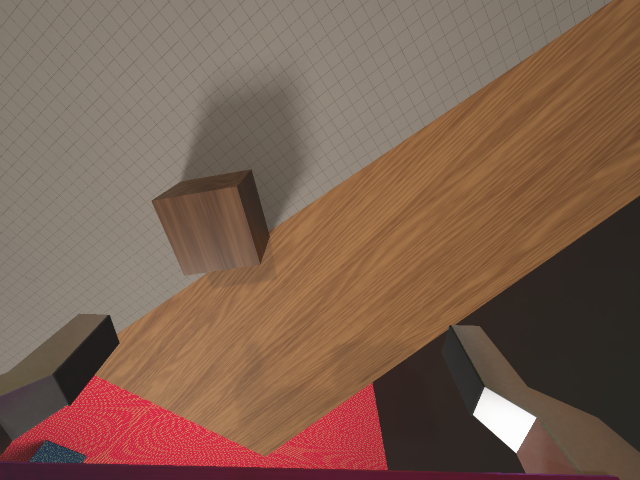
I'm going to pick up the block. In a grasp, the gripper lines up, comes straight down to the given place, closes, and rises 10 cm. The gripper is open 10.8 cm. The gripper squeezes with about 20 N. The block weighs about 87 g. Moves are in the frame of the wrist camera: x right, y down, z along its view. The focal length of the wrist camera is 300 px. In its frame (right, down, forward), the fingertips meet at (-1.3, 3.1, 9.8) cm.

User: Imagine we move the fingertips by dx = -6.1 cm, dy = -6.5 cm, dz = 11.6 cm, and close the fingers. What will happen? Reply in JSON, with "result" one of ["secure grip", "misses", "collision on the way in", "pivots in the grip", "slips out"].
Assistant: {"result": "secure grip"}

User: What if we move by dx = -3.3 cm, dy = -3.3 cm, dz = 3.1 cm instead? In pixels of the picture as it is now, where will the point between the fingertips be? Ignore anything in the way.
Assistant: (214, 235)

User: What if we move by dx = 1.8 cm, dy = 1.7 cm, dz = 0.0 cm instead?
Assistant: (336, 385)

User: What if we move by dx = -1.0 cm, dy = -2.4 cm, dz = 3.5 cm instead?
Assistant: (268, 255)

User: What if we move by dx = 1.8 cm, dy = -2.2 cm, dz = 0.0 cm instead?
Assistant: (335, 268)

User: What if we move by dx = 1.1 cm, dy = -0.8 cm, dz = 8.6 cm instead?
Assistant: (317, 276)

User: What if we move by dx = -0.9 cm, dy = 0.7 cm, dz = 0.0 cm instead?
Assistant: (254, 355)

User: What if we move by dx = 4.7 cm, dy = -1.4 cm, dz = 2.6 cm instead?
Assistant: (403, 280)

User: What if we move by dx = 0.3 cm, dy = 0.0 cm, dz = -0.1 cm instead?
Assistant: (291, 334)
